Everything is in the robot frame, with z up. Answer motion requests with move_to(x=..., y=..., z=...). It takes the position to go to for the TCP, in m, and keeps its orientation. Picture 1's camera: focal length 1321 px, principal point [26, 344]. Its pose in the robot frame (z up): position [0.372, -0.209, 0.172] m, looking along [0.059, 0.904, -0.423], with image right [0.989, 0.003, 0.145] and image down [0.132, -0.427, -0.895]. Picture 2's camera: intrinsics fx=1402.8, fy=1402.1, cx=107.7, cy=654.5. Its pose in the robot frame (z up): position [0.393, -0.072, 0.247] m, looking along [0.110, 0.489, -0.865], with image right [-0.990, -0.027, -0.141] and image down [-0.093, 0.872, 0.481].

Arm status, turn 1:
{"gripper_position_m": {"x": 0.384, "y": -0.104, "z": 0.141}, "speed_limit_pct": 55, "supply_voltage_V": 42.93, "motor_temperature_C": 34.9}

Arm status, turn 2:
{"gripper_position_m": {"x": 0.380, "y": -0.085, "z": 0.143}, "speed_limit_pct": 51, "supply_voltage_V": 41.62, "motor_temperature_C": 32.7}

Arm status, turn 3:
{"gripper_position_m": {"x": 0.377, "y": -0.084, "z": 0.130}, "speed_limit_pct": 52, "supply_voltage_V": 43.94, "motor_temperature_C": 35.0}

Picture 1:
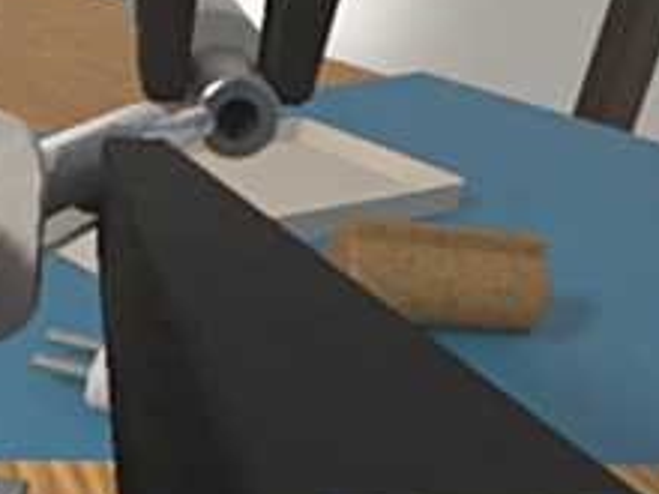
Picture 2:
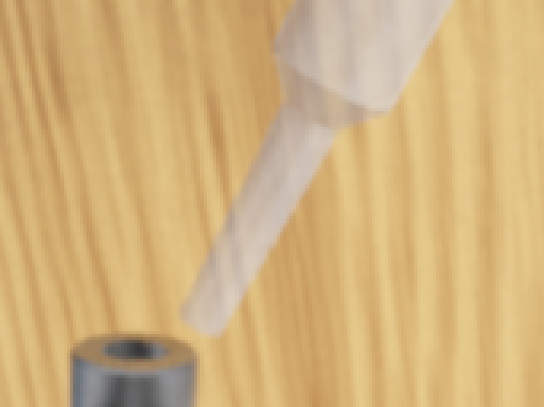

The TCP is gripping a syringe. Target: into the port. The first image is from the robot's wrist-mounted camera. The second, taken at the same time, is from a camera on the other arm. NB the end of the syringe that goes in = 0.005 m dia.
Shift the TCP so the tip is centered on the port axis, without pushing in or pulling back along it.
move_to(x=0.383, y=-0.084, z=0.130)
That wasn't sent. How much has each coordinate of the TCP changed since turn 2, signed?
{"x": -0.003, "y": 0.001, "z": -0.013}
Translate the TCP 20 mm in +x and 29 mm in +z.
move_to(x=0.397, y=-0.084, z=0.159)
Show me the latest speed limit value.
52%
